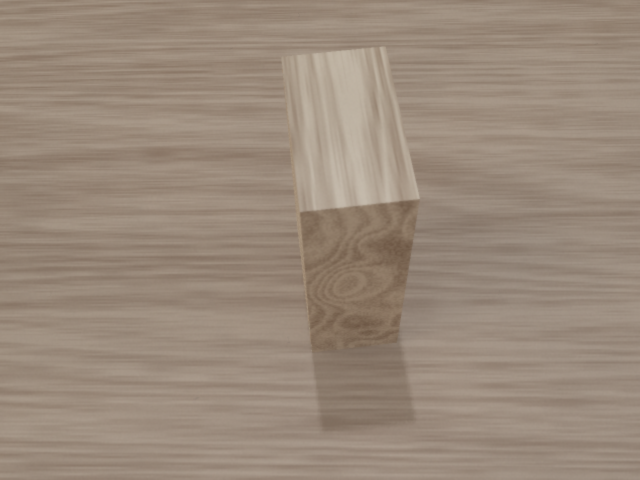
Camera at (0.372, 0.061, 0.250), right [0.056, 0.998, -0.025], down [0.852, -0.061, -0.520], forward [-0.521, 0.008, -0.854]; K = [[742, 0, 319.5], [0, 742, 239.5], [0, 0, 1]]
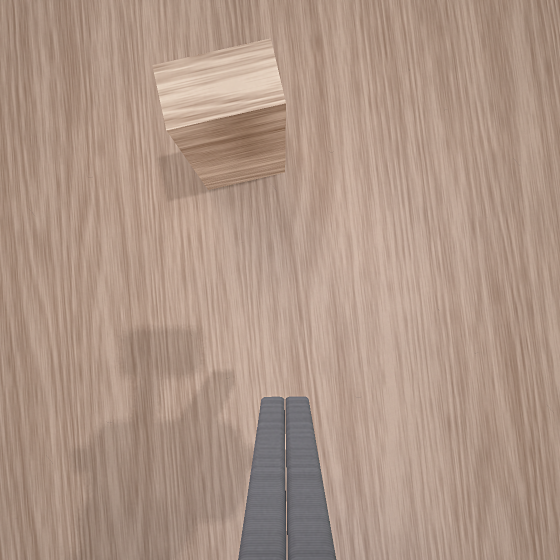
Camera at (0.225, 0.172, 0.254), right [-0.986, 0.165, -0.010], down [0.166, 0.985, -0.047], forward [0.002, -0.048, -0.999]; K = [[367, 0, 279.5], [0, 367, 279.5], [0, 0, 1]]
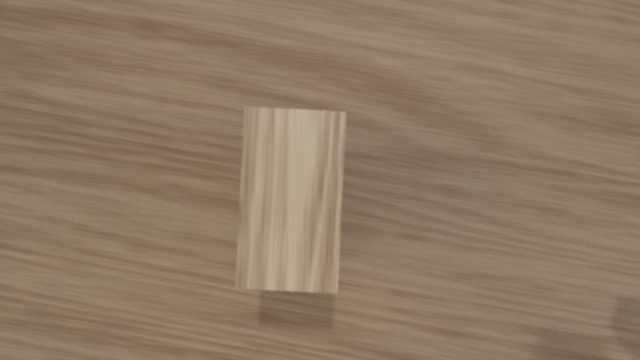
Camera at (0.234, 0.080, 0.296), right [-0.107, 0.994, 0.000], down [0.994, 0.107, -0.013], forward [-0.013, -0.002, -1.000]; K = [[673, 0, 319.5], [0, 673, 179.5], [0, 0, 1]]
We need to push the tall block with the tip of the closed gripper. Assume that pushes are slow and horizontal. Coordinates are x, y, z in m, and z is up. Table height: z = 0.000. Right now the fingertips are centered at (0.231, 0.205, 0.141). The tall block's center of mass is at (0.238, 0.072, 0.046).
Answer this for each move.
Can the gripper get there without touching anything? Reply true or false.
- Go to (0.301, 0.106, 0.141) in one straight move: true
